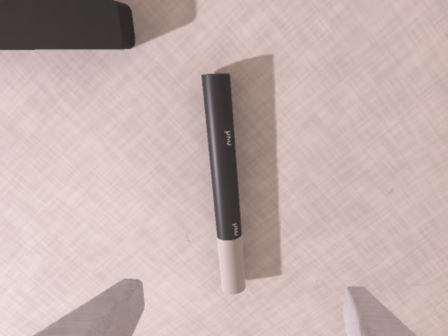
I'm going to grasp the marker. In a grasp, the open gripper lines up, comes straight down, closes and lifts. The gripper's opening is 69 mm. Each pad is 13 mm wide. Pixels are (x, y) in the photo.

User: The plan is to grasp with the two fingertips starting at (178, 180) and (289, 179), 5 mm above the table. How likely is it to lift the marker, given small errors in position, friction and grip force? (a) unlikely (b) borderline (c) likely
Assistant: c
